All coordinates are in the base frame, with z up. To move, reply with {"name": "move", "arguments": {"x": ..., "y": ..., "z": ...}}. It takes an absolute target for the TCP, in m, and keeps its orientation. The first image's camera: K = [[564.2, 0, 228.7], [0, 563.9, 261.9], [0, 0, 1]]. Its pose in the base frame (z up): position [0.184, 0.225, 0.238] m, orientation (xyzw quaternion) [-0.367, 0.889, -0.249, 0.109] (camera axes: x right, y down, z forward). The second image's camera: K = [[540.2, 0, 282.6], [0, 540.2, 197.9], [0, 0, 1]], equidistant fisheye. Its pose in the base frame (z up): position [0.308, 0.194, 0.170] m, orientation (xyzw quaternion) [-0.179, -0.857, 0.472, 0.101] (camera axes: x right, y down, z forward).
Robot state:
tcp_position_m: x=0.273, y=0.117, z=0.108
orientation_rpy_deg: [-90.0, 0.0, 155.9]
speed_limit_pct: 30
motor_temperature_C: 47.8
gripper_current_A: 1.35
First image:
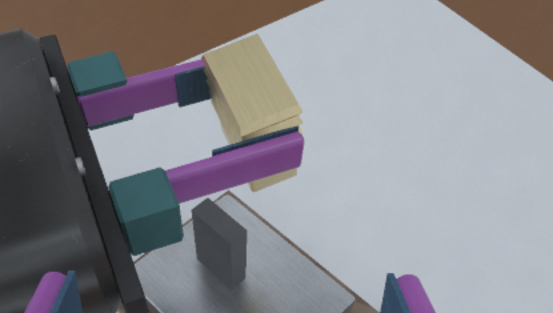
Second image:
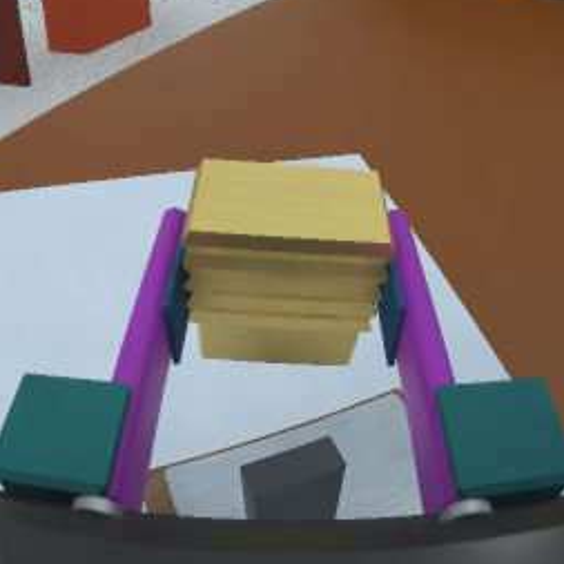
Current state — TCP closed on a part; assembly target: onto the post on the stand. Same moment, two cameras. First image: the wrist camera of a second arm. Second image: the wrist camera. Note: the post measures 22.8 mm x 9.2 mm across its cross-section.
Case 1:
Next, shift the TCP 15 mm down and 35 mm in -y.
{"name": "move", "arguments": {"x": 0.273, "y": 0.082, "z": 0.093}}

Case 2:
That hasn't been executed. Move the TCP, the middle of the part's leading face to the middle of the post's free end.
{"name": "move", "arguments": {"x": 0.276, "y": 0.135, "z": 0.080}}

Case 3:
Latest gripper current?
1.35 A
